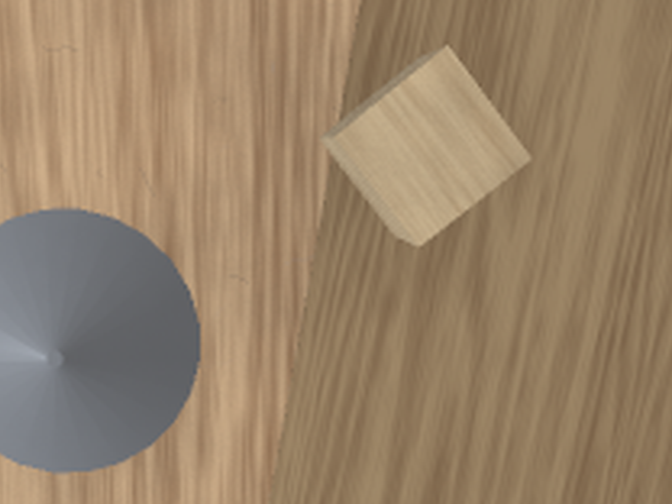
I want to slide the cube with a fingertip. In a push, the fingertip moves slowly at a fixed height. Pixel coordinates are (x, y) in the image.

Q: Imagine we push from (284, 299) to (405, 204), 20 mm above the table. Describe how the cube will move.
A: It slides, and turns counterclockwise by about 20° (seen from above).
